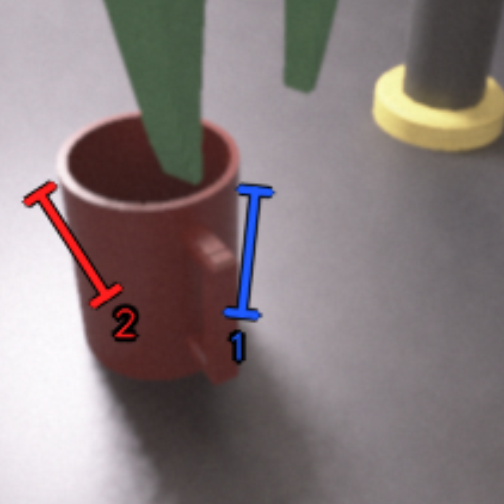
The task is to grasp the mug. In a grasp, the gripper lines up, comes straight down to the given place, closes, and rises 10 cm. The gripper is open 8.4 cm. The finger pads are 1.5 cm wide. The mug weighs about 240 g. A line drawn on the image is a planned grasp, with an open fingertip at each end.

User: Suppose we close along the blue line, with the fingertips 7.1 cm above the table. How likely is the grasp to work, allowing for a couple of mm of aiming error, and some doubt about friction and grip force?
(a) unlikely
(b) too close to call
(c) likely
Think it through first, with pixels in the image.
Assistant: Open fingertips: (241, 313) and (255, 190)
Way in: clear.
The fingers overlap it by 2.9 cm from their tips.
They meet a corner or a slope.
That's too steep for friction to hold.
Answer: a
